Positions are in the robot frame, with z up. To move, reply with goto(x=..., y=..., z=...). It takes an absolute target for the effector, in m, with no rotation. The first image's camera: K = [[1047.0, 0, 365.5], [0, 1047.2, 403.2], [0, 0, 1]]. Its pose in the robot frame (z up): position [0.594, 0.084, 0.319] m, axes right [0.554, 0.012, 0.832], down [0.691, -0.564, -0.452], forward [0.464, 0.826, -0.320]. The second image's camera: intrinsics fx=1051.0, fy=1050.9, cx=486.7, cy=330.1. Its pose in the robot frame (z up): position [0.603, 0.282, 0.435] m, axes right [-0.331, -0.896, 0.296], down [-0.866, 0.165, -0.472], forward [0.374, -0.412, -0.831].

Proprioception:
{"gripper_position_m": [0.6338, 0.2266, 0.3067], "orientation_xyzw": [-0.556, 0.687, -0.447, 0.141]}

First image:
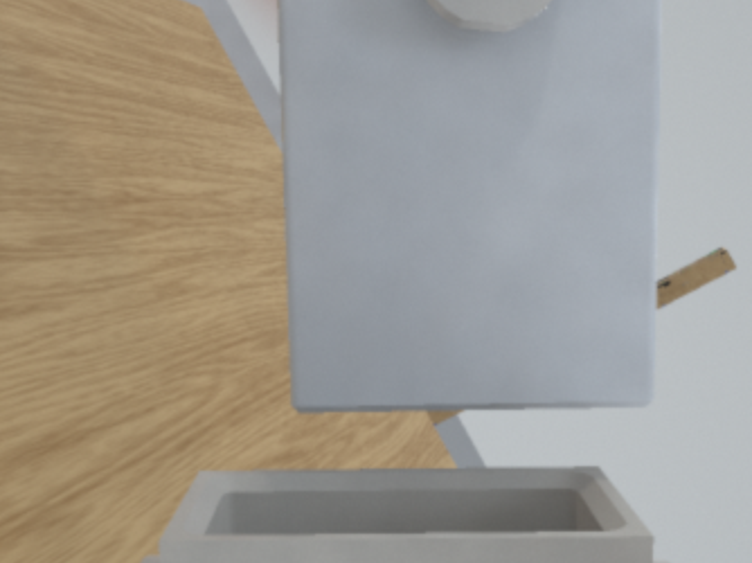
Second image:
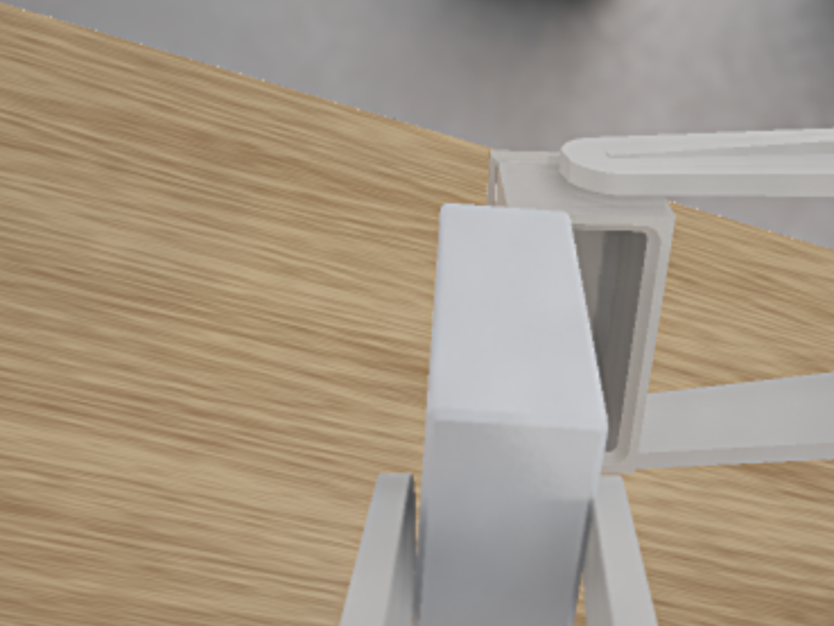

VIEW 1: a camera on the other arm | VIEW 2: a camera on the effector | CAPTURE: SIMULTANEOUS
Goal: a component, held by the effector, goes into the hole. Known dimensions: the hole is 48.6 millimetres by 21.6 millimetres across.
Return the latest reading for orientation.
[-0.556, 0.687, -0.447, 0.141]

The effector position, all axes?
[0.6338, 0.2266, 0.3067]

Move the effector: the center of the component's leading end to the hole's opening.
goto(x=0.6305, y=0.2072, z=0.2975)
